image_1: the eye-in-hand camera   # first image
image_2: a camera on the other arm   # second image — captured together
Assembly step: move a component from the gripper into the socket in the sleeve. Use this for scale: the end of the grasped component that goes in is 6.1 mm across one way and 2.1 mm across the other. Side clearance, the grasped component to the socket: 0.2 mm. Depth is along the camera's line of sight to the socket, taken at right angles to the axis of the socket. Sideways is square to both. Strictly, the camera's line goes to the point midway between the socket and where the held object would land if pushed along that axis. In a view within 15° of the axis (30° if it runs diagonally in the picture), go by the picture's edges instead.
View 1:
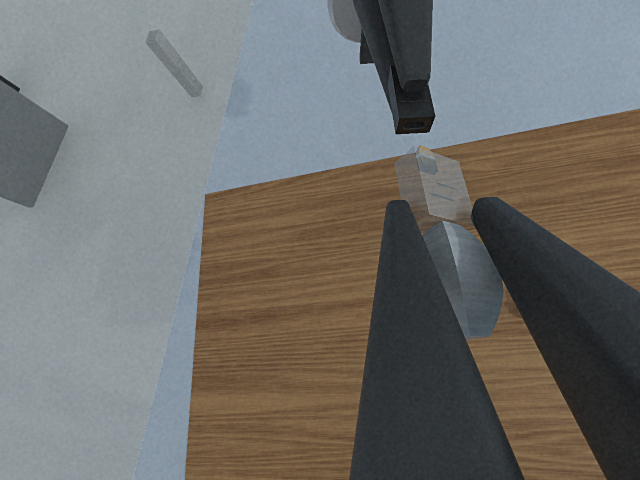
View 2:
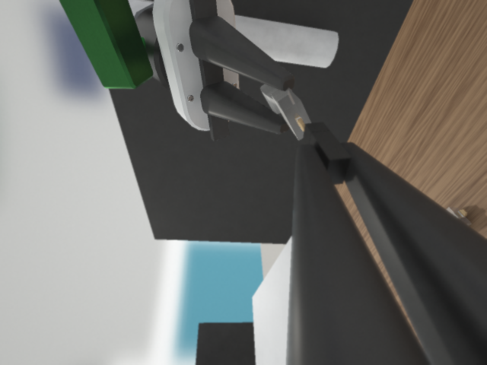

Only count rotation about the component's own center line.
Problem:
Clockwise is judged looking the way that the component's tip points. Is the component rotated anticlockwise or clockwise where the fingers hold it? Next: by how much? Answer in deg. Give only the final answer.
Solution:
29.3° clockwise
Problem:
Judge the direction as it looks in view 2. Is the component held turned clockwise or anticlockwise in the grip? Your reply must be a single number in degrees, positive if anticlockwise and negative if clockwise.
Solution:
29.3
